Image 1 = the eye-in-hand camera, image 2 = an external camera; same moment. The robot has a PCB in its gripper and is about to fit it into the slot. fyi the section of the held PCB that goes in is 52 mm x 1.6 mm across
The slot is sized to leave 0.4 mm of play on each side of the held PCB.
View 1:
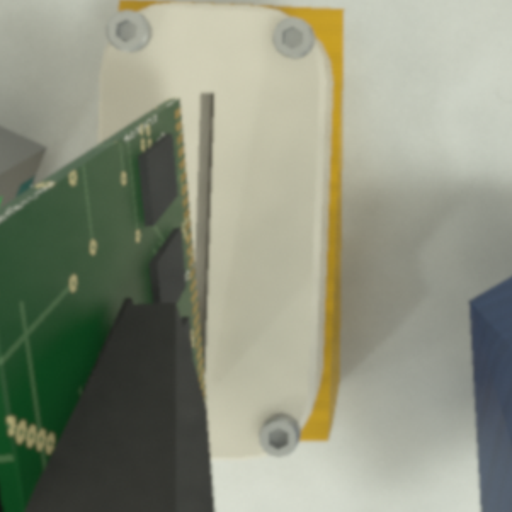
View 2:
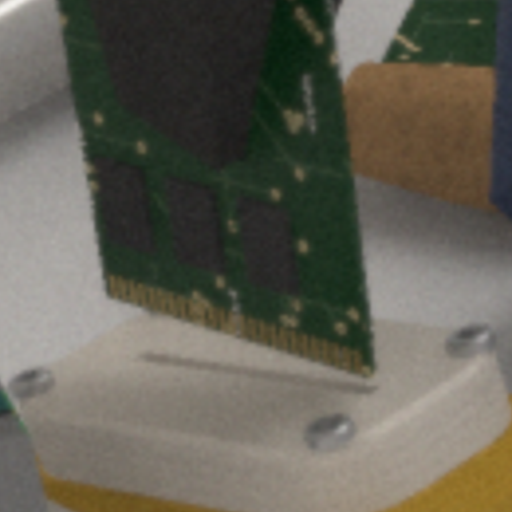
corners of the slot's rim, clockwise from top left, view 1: (200, 92), (214, 92), (204, 401), (190, 400)
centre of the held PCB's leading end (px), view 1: (189, 256)
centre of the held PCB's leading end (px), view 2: (238, 336)
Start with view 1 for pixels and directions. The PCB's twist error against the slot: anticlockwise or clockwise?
The twist error is anticlockwise.
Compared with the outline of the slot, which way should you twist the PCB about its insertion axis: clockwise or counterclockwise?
Twist it clockwise.
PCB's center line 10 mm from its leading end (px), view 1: (173, 283)
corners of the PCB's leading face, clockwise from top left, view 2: (109, 298), (117, 294), (375, 375), (367, 379)
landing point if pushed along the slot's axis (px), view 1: (200, 248)
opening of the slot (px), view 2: (252, 372)
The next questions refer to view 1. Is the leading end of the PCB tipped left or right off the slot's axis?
left
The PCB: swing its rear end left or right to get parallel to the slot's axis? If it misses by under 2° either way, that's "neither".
left
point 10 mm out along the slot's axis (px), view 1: (182, 260)
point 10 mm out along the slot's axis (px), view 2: (230, 308)
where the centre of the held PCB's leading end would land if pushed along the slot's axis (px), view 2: (252, 373)
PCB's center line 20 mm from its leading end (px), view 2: (219, 203)
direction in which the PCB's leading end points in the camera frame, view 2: [0.05, 0.82, 0.56]
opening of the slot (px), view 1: (202, 247)
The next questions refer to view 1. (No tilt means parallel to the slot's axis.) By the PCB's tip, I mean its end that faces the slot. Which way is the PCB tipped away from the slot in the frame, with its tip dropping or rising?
rising
